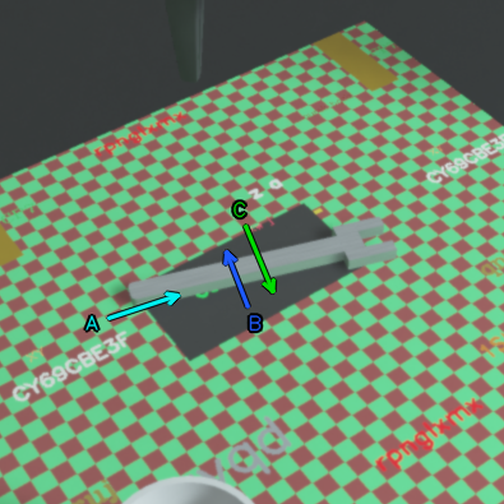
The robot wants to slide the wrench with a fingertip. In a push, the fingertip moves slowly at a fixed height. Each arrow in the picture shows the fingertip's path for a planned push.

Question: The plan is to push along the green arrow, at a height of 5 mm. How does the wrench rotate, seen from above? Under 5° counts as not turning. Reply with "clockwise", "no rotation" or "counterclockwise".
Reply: counterclockwise
